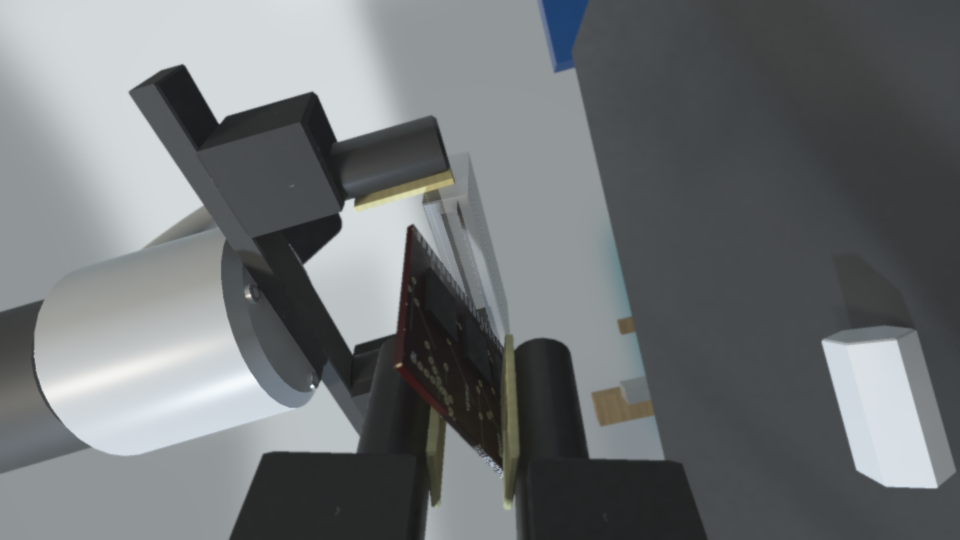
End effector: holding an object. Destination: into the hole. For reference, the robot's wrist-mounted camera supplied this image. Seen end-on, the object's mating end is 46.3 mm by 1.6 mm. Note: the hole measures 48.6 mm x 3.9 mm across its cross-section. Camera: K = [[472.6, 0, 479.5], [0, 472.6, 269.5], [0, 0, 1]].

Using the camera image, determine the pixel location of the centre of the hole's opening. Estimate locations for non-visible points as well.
(472, 290)

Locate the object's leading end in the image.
(464, 298)

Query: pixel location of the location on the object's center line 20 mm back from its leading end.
(469, 360)

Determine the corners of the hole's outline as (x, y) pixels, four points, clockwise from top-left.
(440, 214), (456, 211), (498, 350), (485, 352)

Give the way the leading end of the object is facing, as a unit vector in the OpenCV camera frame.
[-0.07, -0.58, 0.81]

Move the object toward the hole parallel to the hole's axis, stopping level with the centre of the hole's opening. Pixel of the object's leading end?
(465, 268)

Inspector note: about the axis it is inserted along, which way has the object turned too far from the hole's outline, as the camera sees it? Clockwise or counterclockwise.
counterclockwise

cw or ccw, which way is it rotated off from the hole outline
ccw

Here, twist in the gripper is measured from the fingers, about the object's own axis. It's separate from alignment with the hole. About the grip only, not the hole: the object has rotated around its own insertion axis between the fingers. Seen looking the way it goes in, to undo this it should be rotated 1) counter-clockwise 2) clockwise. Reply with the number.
2

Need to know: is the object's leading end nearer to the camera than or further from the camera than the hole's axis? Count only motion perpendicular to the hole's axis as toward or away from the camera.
nearer

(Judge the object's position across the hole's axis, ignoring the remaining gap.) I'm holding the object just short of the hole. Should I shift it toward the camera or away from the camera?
I should shift it away from the camera.

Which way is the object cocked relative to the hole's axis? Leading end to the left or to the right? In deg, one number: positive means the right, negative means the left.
-3

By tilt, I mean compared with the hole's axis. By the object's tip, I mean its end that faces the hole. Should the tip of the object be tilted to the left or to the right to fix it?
The tip should be tilted to the right.

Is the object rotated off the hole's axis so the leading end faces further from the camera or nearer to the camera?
further

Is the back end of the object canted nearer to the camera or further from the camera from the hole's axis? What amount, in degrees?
2 degrees nearer
